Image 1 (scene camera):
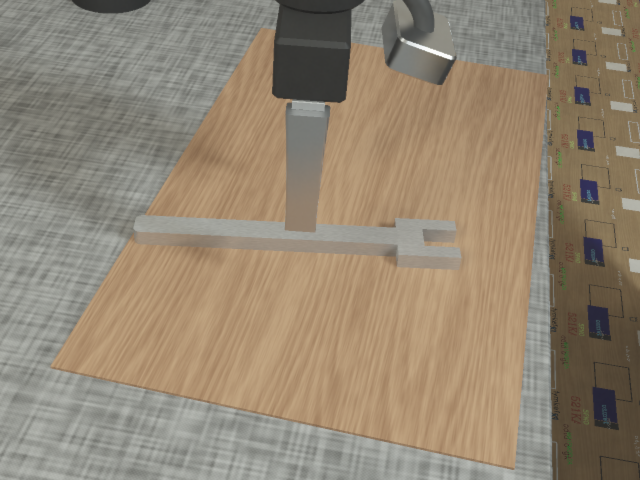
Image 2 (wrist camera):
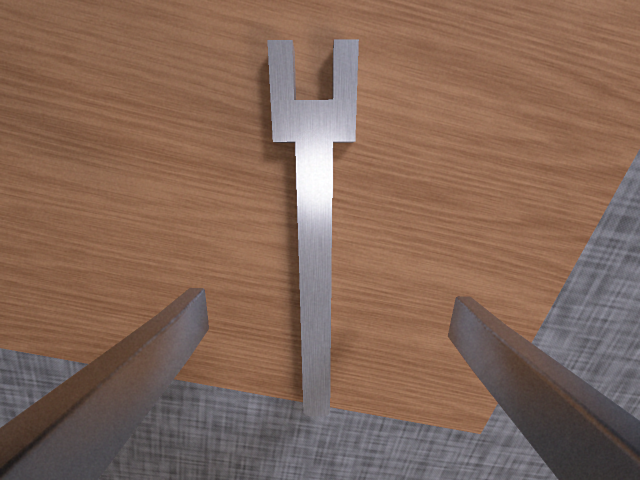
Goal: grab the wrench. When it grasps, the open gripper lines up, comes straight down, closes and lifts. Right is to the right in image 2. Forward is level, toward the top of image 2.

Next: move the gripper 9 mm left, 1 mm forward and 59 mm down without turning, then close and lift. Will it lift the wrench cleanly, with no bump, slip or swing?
Yes.

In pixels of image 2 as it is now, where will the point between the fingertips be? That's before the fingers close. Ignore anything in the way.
(314, 262)

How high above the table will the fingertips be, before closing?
8 mm

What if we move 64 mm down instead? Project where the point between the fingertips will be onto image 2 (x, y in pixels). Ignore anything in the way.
(326, 260)

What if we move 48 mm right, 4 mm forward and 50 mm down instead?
(404, 262)

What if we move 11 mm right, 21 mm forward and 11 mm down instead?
(354, 260)

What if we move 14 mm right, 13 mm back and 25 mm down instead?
(353, 309)

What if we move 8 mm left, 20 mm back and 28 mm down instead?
(314, 315)

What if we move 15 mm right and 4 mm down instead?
(361, 309)

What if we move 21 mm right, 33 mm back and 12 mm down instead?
(367, 356)

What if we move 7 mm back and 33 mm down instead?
(327, 292)
